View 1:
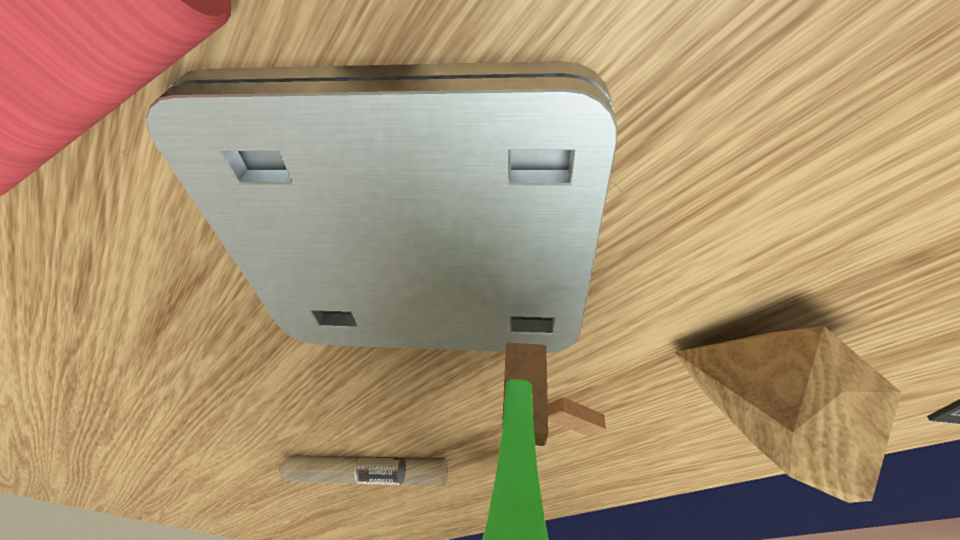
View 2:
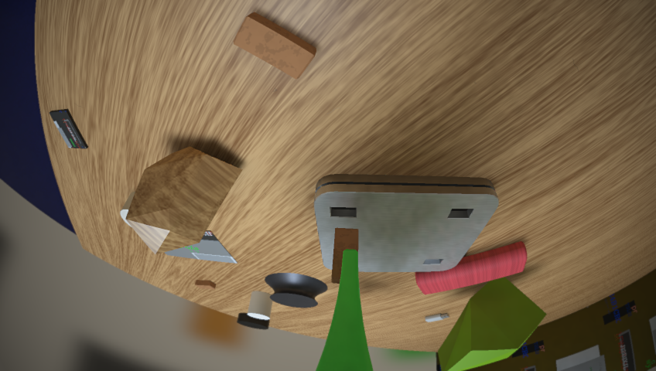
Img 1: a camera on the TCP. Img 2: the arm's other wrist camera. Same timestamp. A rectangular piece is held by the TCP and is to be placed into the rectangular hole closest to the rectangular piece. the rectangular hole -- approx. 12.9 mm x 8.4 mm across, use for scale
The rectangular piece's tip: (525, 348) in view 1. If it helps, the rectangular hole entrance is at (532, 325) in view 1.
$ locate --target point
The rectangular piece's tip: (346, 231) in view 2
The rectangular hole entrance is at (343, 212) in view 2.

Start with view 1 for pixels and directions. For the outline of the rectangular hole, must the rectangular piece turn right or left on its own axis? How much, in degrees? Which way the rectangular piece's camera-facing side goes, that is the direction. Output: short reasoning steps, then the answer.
Across its leading end, its midline runs from (508, 347) to (542, 349)
Matched to the rectangular hole, that would run from (508, 348) to (542, 349)
So it's rolled about 2° right
Answer: 2° left
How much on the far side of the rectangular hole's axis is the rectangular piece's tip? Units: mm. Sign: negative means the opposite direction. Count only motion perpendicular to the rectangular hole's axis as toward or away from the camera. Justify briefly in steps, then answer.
View 1: leading end at (525, 348), rectangular hole at (532, 325)
View 2: leading end at (346, 231), rectangular hole at (343, 212)
Let g be the gap along the axis, d the offset away from view 1's camera, and s the offset to the right in view 1
s ≈ -2.0 mm
In view 1 it looks 6.6 mm out along the axis: 0.82 g + 0.57 d = 6.6
In view 2 it looks 9.1 mm out along the axis: 0.81 g - 0.58 d + 0.04 s = 9.1
Solving: g = 9.7 mm, d = -2.3 mm
Answer: -2.3
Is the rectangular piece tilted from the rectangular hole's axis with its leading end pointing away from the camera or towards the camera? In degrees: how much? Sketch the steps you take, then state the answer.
Leading end at (525, 348)
10 mm back along its center line: (525, 380)
If it were straight, that would be at (525, 380)
The difference has a component of 0.0 px away from the camera
At about 1.76 px/mm, that's 0.0 / 1.76 = 0.0 mm
Its tail end leans asin(0.0 / 10) = 0° that way
Answer: 0°
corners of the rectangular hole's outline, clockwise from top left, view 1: (511, 317), (554, 318), (552, 334), (511, 332)
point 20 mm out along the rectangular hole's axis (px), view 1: (532, 385)
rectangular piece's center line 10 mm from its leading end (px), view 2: (345, 249)
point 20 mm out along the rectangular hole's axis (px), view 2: (341, 247)
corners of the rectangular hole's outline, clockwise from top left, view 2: (330, 207), (356, 208), (355, 217), (331, 216)
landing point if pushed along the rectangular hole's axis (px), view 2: (347, 215)
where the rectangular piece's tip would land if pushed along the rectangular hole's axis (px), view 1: (525, 321)
